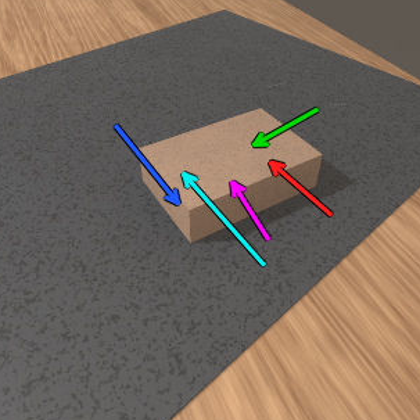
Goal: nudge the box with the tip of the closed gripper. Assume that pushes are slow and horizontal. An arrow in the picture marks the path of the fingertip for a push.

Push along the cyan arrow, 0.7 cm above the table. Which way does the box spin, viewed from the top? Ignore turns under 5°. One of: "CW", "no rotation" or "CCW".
CW
